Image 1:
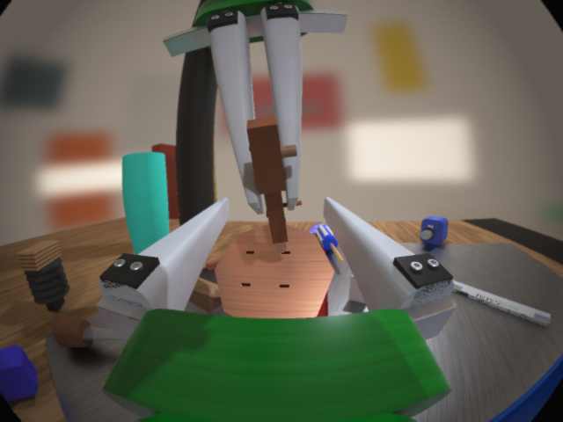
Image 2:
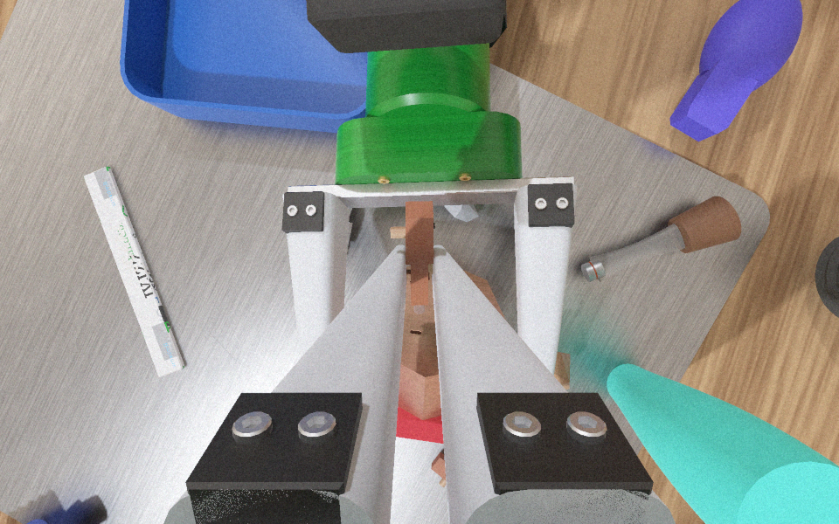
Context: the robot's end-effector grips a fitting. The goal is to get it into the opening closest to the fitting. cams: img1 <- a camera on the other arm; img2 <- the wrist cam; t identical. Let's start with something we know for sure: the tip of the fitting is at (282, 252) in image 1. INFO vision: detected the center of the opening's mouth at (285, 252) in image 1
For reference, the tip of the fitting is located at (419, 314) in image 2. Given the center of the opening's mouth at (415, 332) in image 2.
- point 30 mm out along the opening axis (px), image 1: (279, 221)
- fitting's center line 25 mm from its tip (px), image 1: (276, 218)
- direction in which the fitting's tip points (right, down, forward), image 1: [0.11, 0.71, 0.69]
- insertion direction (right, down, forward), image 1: [0.12, 0.62, 0.77]
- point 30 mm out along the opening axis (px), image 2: (417, 287)
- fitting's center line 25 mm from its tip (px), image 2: (419, 281)
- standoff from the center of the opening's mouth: 8 mm
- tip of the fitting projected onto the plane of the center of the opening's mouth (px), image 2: (419, 325)
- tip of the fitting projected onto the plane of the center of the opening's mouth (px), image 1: (283, 259)

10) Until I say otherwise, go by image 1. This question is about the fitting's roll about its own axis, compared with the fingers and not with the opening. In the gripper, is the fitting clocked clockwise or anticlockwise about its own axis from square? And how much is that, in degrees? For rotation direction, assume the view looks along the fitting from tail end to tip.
1.6 deg anticlockwise

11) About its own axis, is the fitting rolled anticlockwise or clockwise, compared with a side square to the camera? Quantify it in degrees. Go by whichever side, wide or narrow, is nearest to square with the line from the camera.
Can't tell exactly from this view: probably between 17.0 deg clockwise and 14.0 deg anticlockwise. A closer look or another angle would help.

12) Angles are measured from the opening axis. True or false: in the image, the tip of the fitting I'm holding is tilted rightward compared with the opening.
False

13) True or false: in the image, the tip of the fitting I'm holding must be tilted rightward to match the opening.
True

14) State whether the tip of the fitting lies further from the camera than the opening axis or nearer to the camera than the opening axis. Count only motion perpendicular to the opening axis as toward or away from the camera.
nearer

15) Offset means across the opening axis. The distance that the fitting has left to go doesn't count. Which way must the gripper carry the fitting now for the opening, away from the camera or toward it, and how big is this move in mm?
Away from the camera, 3 mm.

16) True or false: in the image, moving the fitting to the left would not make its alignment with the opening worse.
False

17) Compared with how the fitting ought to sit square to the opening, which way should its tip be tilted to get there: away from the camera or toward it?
Away from the camera

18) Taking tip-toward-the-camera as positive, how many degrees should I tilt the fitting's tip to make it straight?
-6.9 degrees

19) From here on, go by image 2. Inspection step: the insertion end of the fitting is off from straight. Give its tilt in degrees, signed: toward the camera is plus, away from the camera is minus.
-7.1°

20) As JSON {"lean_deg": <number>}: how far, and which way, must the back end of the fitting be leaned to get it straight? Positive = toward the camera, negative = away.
{"lean_deg": -7.1}

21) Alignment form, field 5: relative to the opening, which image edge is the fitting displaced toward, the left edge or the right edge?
Right edge
